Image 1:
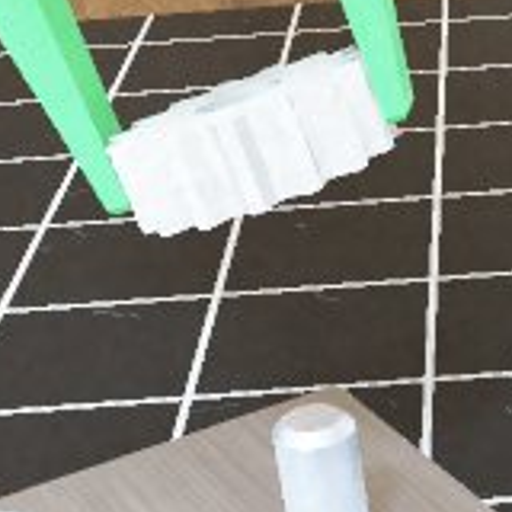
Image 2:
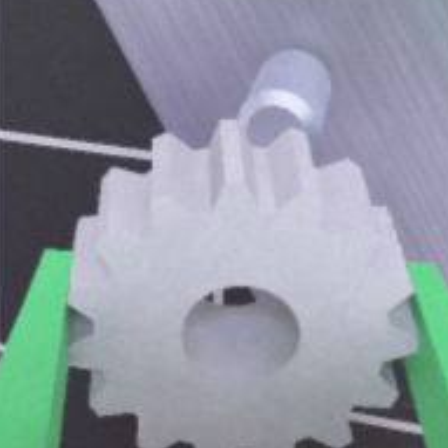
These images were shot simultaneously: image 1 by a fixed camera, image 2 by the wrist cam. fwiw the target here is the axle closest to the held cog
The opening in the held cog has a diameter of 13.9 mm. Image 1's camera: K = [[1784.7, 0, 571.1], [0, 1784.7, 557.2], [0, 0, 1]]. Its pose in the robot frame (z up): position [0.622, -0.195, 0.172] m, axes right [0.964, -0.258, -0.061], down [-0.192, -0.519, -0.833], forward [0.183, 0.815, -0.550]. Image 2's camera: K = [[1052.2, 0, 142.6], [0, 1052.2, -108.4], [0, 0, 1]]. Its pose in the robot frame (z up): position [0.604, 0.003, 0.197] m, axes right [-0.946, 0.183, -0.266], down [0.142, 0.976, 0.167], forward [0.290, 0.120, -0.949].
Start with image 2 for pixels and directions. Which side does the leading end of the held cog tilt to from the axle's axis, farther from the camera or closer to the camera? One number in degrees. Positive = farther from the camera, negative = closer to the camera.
-3.9

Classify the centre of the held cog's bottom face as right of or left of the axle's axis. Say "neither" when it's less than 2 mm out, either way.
neither

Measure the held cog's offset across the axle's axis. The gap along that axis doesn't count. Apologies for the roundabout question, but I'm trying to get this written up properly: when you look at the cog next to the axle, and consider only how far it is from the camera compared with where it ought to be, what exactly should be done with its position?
Move it closer to the camera
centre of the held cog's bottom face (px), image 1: x=271, y=181
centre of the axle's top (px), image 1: x=312, y=417
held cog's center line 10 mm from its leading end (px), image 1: x=245, y=118
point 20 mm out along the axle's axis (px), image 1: x=294, y=307
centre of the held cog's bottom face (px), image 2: x=234, y=261
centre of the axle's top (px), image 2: x=275, y=133
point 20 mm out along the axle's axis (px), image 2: x=255, y=185
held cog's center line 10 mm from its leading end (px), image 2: x=238, y=315
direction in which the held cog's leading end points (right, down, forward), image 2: [0.02, -0.31, 0.95]
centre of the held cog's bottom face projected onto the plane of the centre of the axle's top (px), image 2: x=279, y=139
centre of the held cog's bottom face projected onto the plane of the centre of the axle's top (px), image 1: x=309, y=415
